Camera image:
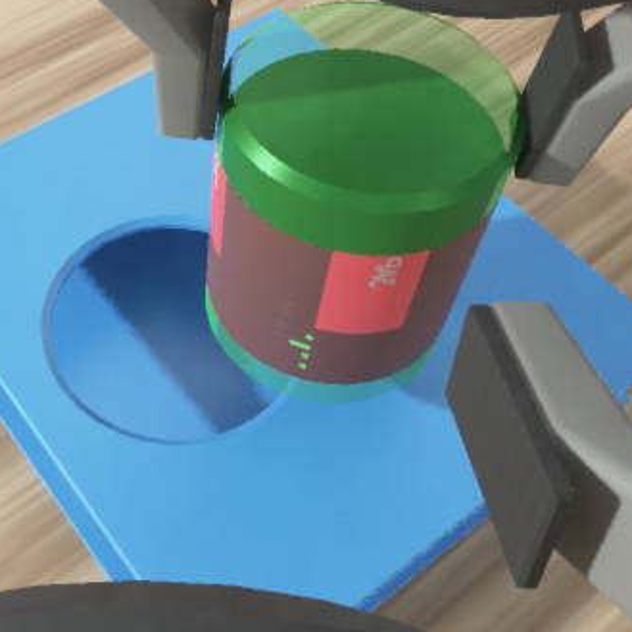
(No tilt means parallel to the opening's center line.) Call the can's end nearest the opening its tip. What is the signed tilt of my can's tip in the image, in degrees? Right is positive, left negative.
2°
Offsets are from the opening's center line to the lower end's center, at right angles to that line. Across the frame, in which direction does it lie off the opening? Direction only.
right
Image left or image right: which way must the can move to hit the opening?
Image left
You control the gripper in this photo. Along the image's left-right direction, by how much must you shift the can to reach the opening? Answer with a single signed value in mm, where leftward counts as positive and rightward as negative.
+31.9 mm
